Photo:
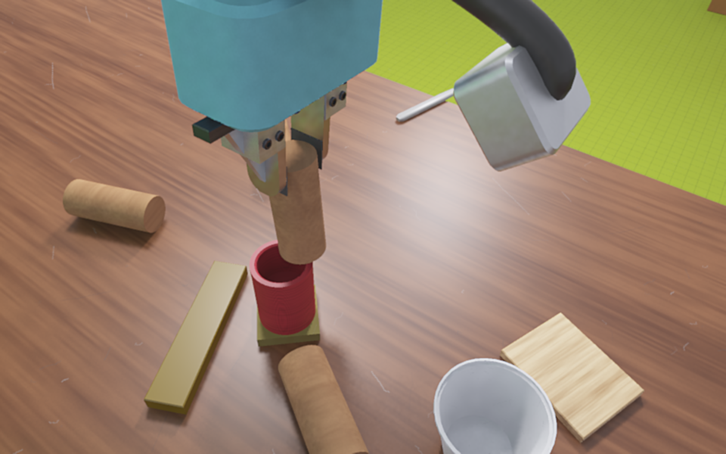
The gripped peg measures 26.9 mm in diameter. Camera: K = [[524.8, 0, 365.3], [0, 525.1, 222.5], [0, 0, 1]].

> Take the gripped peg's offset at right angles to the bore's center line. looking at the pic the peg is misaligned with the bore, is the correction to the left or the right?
to the left
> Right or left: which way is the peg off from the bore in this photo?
It's off to the right.
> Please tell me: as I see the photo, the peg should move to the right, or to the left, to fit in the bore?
To the left
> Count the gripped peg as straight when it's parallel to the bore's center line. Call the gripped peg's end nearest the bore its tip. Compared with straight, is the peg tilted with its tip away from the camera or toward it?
It's tilted with its tip toward the camera.
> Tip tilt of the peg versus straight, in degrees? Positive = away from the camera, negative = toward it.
-3°
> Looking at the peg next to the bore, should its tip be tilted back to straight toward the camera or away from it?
Its tip should be tilted back away from the camera.
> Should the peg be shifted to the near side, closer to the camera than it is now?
Yes
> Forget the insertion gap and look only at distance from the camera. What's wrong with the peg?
Too far from the camera.
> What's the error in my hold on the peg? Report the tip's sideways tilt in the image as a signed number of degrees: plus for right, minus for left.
3°
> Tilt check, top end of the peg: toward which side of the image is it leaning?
Left
